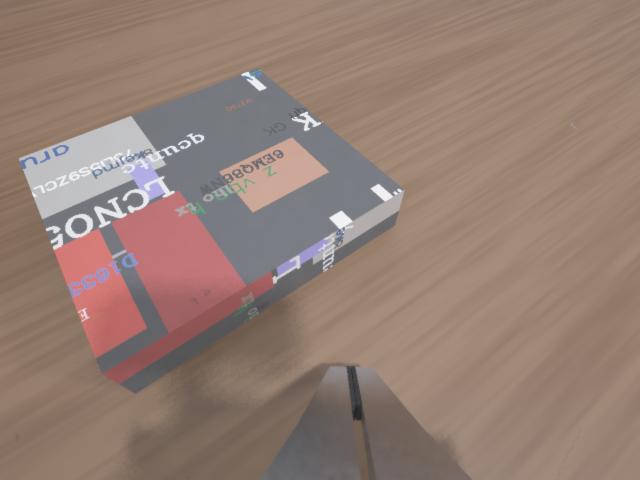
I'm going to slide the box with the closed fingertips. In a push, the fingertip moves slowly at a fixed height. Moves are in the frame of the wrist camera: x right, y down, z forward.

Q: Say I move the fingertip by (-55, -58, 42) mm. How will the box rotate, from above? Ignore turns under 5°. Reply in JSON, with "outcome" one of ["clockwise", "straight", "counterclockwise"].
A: {"outcome": "straight"}
